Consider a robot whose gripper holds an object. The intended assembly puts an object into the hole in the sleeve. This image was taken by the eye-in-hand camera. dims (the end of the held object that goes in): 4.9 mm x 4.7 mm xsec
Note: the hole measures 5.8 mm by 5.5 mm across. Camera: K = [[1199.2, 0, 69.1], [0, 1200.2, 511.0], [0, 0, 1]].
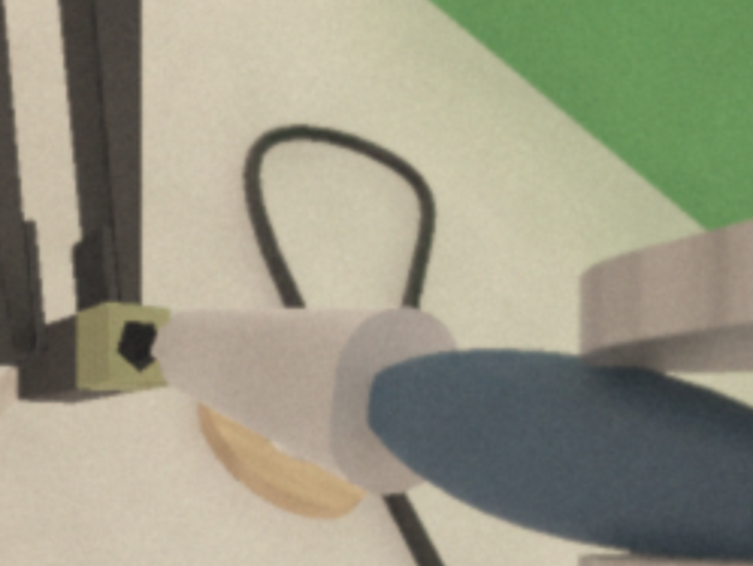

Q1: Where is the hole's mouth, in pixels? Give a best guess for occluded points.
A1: (139, 344)

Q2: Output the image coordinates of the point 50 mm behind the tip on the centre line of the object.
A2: (400, 403)

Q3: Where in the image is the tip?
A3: (173, 346)

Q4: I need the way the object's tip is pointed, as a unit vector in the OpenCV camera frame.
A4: [-0.20, -0.20, 0.96]

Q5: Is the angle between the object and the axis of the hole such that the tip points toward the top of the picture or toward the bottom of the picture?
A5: Up

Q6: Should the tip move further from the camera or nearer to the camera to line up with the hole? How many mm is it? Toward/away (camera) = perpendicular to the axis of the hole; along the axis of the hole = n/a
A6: Nearer, 0.7 mm

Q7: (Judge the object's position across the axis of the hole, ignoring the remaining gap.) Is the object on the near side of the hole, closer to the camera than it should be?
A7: No

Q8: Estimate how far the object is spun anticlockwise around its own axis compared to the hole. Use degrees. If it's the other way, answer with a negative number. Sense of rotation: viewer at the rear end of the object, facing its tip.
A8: 0

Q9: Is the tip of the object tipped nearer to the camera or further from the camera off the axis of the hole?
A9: Further

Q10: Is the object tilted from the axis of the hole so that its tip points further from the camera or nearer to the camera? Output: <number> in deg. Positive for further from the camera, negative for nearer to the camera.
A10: 16

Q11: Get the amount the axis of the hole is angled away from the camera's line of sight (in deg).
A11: 30 degrees

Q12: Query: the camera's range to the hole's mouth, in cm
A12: 12.9 cm

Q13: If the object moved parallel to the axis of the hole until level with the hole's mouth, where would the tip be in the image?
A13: (147, 352)
